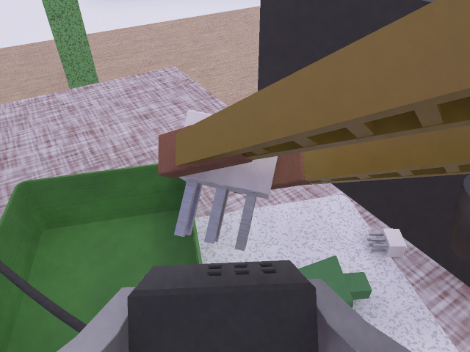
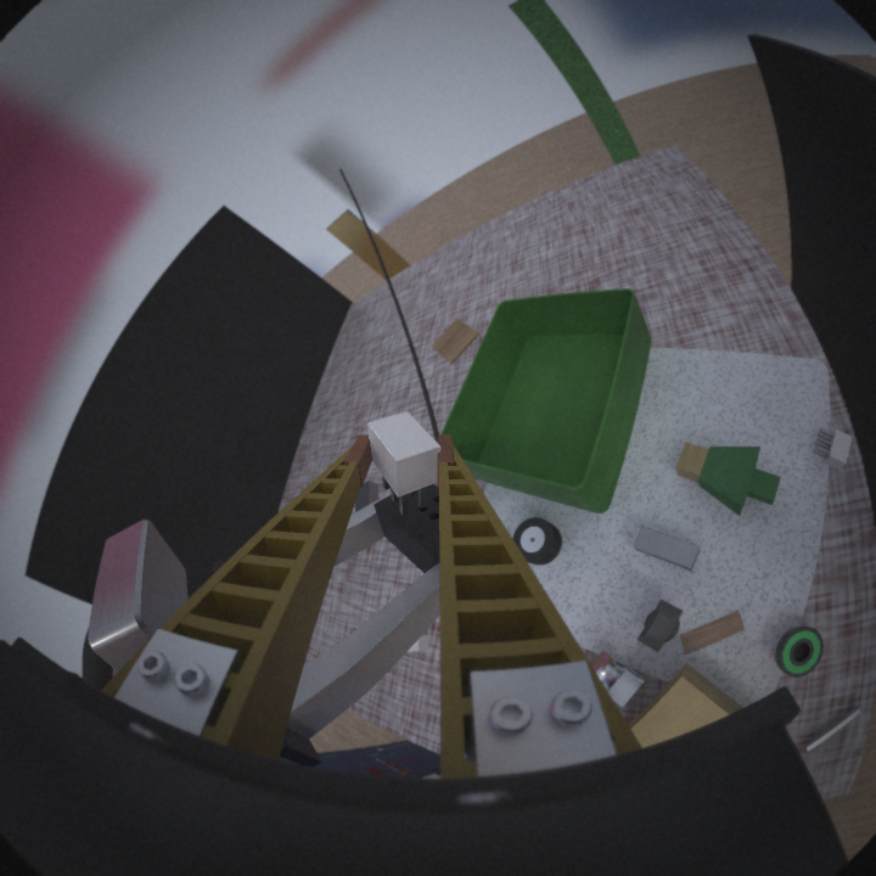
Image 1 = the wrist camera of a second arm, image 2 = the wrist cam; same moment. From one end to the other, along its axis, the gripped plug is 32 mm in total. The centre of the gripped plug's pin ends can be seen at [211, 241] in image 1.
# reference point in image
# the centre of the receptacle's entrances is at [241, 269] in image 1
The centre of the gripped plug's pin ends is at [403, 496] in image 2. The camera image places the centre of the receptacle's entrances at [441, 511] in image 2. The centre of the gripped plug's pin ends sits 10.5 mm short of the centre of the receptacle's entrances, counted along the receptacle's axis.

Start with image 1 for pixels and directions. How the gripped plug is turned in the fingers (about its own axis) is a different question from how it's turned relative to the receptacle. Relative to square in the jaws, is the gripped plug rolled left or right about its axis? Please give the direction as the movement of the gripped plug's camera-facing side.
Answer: Right
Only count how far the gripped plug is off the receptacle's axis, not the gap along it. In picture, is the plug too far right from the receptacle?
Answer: No
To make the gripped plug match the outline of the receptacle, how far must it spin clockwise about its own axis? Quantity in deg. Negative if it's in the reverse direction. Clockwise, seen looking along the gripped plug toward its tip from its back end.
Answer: -7.2
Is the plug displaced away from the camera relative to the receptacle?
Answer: No
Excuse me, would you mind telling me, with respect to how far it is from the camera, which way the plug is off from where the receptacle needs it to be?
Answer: Too near the camera
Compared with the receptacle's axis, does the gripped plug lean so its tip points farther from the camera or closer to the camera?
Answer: Closer
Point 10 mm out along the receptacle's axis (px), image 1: [240, 235]
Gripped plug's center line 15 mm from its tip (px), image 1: [223, 187]
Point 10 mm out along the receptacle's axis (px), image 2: [437, 492]
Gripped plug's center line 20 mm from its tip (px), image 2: [402, 459]
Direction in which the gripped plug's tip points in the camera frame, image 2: [-0.04, 0.80, 0.60]
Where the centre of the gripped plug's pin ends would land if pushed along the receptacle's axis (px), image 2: [409, 515]
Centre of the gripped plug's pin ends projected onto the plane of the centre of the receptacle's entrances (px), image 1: [212, 280]
